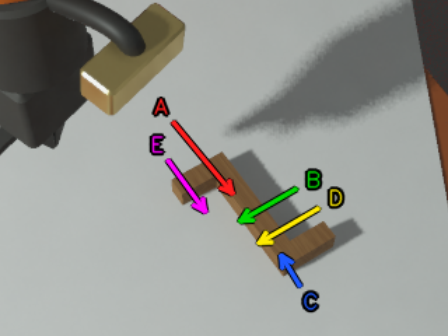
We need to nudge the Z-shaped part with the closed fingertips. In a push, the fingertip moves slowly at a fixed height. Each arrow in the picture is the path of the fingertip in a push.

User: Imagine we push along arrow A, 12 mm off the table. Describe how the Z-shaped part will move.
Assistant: It slides along with almost no turn.
